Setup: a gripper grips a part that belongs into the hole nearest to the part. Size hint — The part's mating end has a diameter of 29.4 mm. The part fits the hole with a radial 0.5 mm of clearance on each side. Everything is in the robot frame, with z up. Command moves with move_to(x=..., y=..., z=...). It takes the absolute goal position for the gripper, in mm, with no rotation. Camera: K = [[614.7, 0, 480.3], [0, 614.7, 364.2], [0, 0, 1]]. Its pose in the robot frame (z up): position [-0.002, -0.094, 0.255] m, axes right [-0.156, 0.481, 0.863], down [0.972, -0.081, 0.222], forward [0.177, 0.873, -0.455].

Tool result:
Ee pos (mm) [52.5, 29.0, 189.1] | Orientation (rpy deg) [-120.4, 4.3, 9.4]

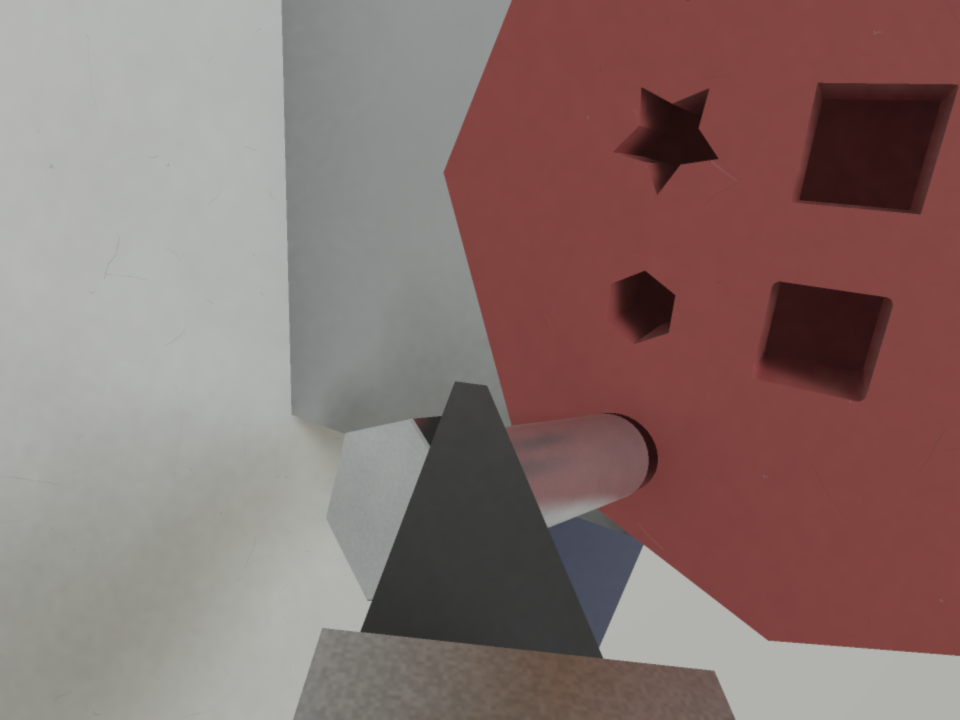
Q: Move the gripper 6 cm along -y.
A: move_to(x=52.5, y=-31.0, z=189.1)
